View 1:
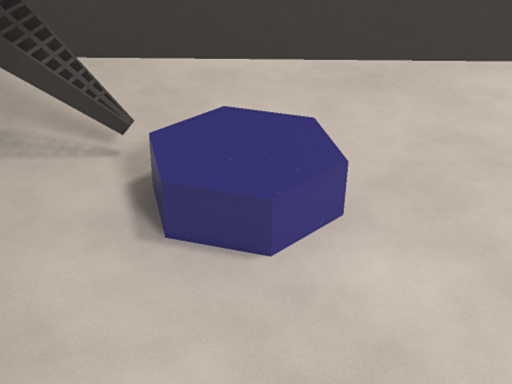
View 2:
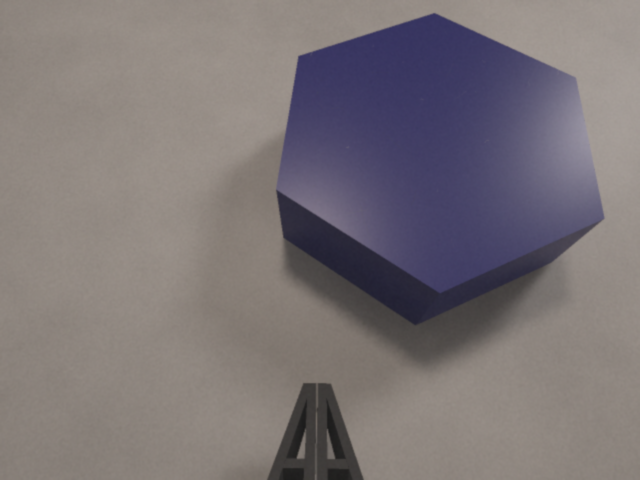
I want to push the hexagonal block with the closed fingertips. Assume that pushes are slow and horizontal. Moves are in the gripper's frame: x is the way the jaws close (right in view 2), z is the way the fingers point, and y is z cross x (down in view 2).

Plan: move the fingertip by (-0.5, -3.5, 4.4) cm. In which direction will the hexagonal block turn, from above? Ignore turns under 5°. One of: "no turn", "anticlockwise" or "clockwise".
clockwise
